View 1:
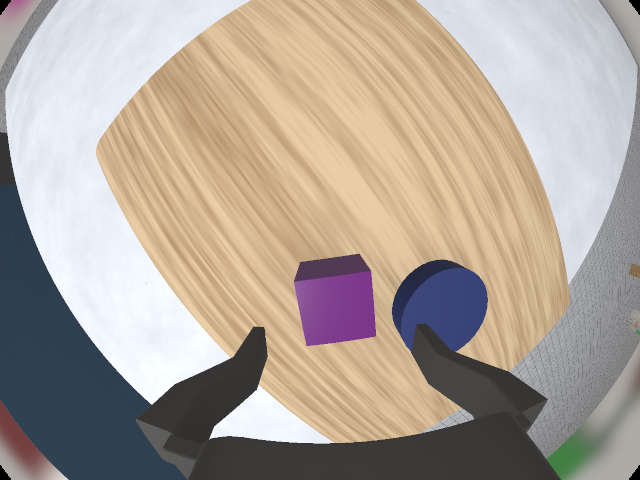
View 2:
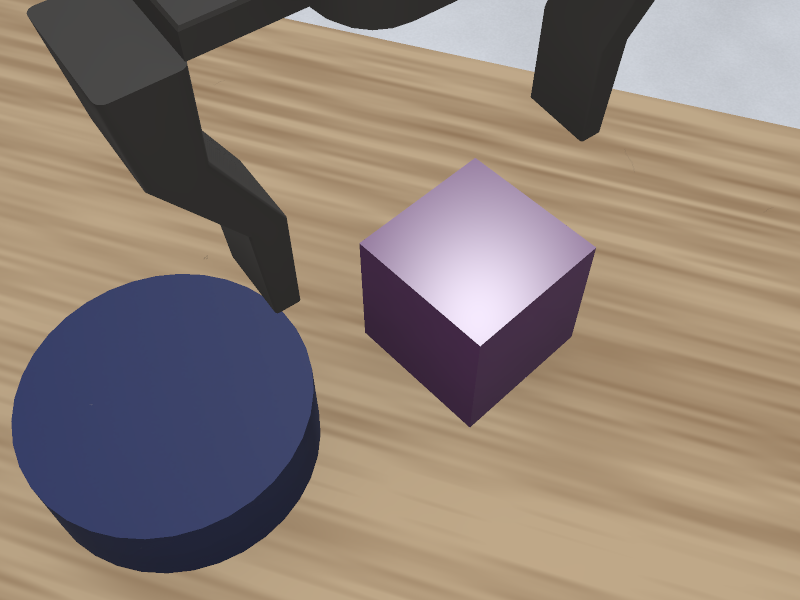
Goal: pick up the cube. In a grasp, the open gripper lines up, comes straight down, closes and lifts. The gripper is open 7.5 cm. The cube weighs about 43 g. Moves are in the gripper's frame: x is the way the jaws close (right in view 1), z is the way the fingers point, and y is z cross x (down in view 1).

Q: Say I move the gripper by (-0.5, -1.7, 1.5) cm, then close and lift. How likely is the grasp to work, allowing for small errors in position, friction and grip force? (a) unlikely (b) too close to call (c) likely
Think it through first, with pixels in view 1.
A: Open fingertips: (260, 300) and (400, 299)
Their height above the table: 2.6 cm
Way in: clear.
The fingers overlap it by 1.0 cm from their tips.
Width at the pads: 3.8 cm
Once gripped, the pads press on it about 5° from head-on.
Weight: about 43 g
Center of mass: (335, 297), 0.1 cm horizontally from the middle of where it's gripped
The pads can hold that.
Answer: c

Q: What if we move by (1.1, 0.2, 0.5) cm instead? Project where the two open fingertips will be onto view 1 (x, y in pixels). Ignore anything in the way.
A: (289, 341) and (428, 335)

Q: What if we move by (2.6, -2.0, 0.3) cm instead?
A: (318, 306) and (460, 299)

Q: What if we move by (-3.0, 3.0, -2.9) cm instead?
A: (204, 414) and (359, 425)

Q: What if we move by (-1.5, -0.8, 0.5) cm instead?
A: (239, 322) and (385, 323)
